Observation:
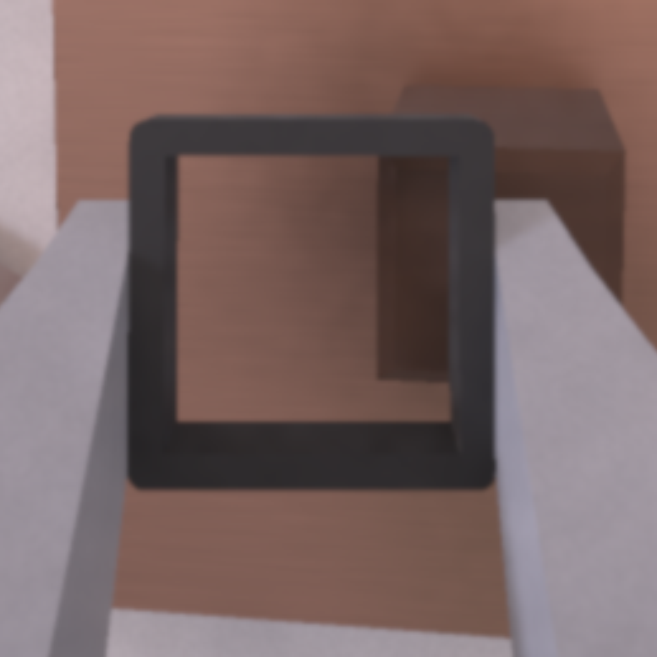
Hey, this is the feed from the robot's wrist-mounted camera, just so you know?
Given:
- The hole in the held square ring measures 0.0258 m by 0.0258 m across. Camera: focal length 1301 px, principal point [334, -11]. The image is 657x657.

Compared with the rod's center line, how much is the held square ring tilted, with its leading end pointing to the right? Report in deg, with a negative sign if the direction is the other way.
-5
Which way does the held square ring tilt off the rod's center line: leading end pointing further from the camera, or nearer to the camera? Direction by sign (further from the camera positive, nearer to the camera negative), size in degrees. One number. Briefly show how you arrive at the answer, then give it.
Leading end at [313, 283]
10 mm back along its center line: [311, 304]
If it were straight, that would be at [297, 319]
The difference has a component of 17.5 px nearer to the camera
At about 11.02 px/mm, that's 17.5 / 11.02 = 1.6 mm
Its back end leans asin(1.6 / 10) = 9° that way, so its leading end points further from the camera
=> 9
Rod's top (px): [498, 274]
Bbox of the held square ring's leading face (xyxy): [143, 113, 483, 454]
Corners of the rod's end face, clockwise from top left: [395, 169], [606, 175], [602, 379], [394, 369]
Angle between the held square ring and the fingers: 41°
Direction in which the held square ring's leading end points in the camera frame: [0.00, 0.04, 1.00]
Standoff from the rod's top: 5.7 mm
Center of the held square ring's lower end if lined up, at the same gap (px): [498, 292]
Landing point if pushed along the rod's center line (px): [321, 265]
